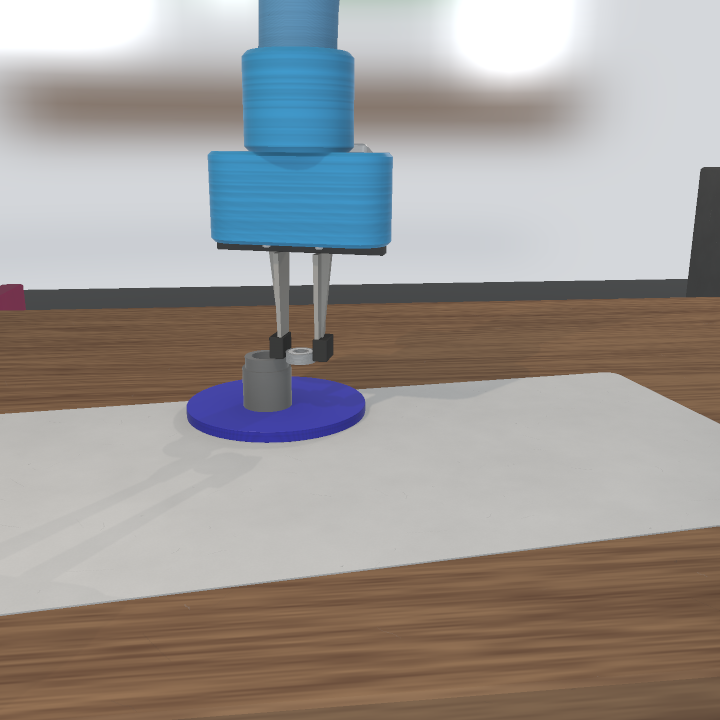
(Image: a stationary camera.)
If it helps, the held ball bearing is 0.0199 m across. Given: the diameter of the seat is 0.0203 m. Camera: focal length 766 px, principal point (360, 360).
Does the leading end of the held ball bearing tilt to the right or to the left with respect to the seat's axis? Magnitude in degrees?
0.0 degrees
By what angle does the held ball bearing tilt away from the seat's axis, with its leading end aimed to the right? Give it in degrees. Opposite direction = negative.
0.0
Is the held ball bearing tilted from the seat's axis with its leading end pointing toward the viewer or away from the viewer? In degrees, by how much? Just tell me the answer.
0.0 degrees
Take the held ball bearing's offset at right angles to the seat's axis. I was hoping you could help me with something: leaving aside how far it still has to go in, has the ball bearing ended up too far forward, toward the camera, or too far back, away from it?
forward
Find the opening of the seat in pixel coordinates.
(266, 355)
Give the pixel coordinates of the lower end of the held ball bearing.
(300, 361)
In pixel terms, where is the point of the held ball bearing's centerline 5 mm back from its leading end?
(300, 353)
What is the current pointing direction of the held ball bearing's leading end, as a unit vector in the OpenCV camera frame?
[0.00, 0.97, 0.26]
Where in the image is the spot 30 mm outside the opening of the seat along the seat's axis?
(265, 312)
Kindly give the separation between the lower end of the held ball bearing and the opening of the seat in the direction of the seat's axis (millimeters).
0.3
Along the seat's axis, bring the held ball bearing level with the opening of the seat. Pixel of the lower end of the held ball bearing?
(300, 361)
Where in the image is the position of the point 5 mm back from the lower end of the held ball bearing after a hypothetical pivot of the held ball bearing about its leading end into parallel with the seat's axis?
(300, 353)
